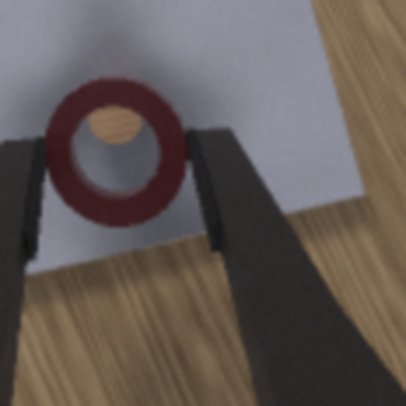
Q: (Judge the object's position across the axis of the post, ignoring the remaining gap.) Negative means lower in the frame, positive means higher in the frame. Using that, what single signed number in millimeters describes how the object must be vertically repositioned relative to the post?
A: -1.7 mm
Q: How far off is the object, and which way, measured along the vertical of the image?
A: 1.7 mm toward the top
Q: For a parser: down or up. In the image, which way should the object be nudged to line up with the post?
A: down
